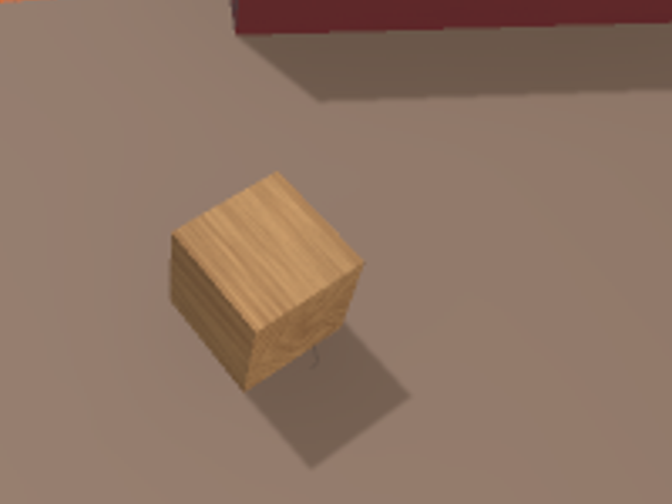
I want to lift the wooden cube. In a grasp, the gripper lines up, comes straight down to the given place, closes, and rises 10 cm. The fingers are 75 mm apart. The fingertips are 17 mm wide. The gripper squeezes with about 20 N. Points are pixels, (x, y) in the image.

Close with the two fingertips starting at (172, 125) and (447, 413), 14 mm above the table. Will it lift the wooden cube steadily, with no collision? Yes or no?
Yes
